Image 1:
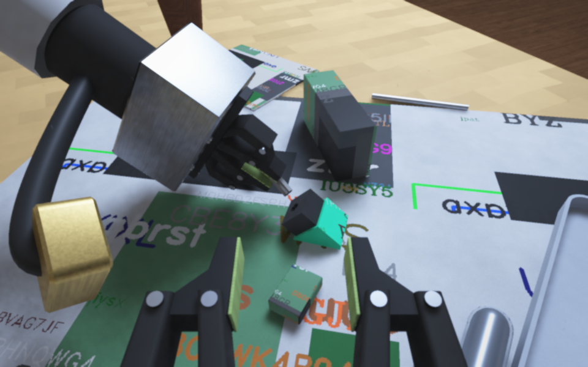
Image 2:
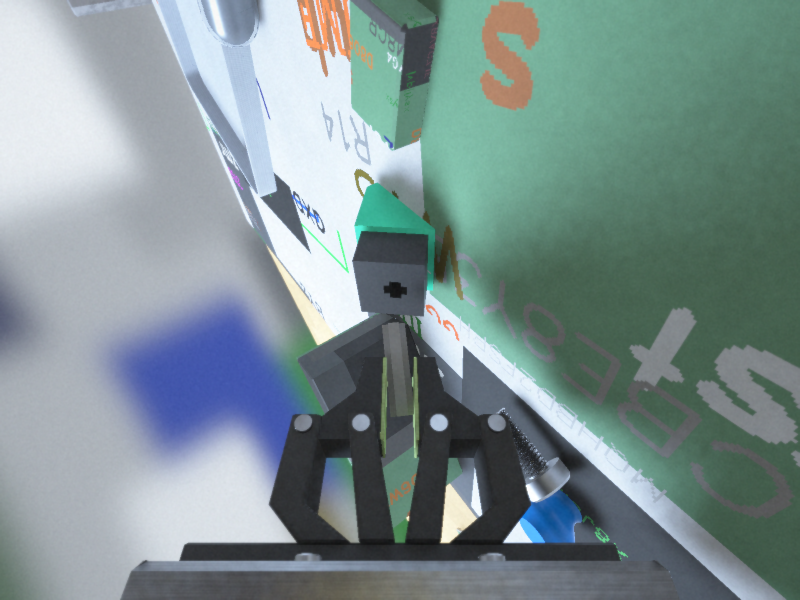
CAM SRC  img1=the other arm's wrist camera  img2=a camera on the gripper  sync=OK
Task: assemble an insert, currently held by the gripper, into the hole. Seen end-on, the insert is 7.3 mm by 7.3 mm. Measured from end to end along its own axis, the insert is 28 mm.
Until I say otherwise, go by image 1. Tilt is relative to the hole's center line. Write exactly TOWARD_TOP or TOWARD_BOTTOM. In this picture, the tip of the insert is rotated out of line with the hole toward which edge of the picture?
TOWARD_BOTTOM

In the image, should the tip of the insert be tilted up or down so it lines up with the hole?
up

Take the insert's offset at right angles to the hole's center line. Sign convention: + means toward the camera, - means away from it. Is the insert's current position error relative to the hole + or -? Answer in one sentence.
The error is -.

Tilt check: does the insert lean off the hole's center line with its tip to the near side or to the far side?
near side

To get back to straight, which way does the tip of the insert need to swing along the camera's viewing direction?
Away from the camera
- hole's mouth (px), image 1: x=294, y=207
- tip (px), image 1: x=288, y=193
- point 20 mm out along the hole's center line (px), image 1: x=273, y=190
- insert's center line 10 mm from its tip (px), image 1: x=279, y=182
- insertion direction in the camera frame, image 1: [0.72, 0.62, 0.30]
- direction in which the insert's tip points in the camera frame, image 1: [0.65, 0.74, -0.17]
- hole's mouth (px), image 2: x=395, y=290
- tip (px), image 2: x=393, y=325
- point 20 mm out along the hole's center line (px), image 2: x=385, y=340
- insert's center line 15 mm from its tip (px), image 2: x=398, y=371
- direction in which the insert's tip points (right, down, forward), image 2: [-0.10, -0.96, 0.27]
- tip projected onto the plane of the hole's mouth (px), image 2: x=396, y=305
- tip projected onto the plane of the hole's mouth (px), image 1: x=297, y=200

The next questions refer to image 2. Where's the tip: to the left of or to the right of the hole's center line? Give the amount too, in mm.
1 mm right

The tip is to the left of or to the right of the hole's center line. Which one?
right

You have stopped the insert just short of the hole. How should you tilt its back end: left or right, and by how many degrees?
Left, 16°
